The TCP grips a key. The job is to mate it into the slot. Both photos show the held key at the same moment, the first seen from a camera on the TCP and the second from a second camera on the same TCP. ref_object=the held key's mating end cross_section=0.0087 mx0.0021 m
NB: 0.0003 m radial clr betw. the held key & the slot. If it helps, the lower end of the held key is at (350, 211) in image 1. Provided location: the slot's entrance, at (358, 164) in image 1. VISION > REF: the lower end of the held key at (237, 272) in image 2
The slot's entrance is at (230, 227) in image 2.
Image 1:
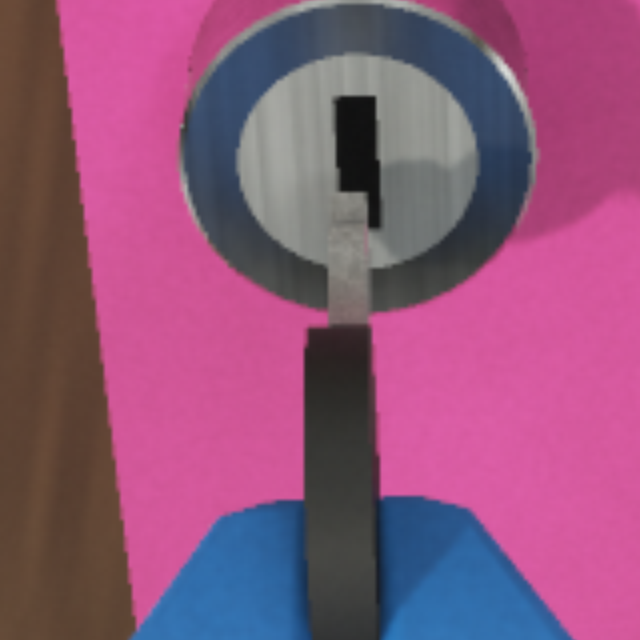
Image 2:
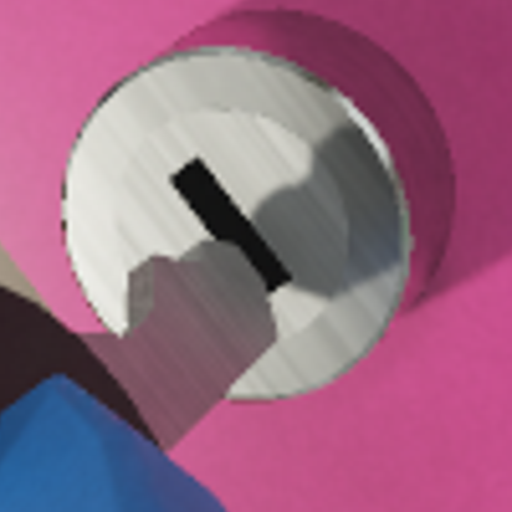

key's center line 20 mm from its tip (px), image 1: (348, 386)
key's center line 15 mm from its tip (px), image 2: (151, 351)
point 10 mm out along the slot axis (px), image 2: (174, 276)
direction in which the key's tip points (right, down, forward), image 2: [0.36, -0.19, 0.91]
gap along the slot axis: 1.8 mm
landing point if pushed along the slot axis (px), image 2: (246, 263)
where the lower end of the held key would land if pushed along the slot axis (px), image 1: (350, 197)
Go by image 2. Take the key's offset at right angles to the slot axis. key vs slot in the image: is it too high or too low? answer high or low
low
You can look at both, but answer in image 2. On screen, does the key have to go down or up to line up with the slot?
Up
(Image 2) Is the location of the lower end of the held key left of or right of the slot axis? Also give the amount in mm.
1.1 mm right
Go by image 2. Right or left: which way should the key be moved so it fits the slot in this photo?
left
